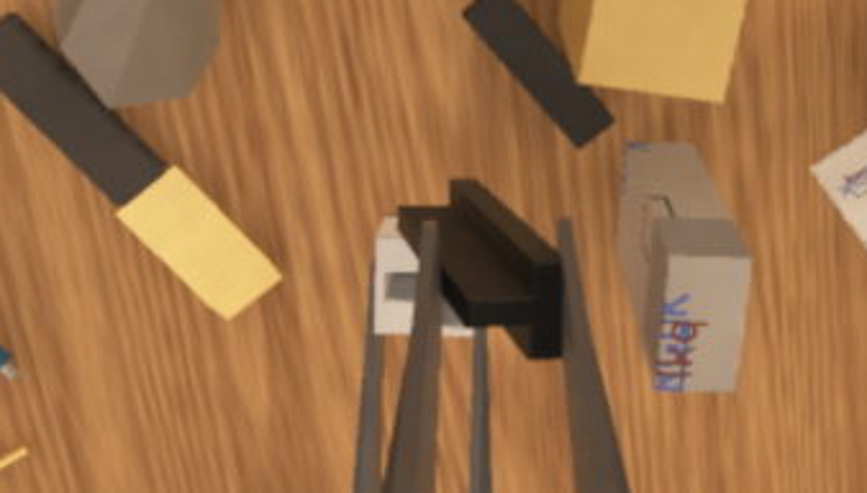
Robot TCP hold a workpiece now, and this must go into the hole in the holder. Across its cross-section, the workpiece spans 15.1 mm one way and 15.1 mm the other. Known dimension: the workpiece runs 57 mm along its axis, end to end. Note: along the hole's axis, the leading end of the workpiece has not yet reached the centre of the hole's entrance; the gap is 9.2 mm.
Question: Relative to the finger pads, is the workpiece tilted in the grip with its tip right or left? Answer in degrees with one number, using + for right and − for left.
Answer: -14

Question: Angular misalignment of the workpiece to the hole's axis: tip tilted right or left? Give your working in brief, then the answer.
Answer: Tip at (435, 216)
50 mm back along its center line: (503, 297)
If it were straight, that would be at (419, 282)
The difference has a component of 84.3 px right
At about 6.66 px/mm, that's 84.3 / 6.66 = 12.7 mm
Its back end leans asin(12.7 / 50) = 15° that way, so its tip points left
So: Left

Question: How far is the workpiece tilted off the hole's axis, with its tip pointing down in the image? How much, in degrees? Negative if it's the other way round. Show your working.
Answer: Tip at (435, 216)
50 mm back along its center line: (503, 297)
If it were straight, that would be at (419, 282)
The difference has a component of 18.4 px down in the image
At about 6.52 px/mm, that's 18.4 / 6.52 = 2.8 mm
Its back end leans asin(2.8 / 50) = 3° that way, so its tip points up in the image
So: -3

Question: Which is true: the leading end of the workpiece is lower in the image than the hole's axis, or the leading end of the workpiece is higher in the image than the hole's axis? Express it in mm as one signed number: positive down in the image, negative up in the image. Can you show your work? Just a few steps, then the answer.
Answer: Tip at (435, 216), hole at (424, 287)
Gap along the axis ≈ 9.2 mm
Pushed straight in, it lands at (437, 207)
Its miss has a component of 79.2 px up in the image
Scale that way ≈ 4.91 px/mm
Offset = 79.2 / 4.91 = 16.1 mm
So: -16.1

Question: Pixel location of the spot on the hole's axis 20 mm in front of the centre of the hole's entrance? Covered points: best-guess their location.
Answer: (418, 314)

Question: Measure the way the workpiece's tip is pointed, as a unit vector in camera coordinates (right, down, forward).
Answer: [-0.27, -0.15, 0.95]
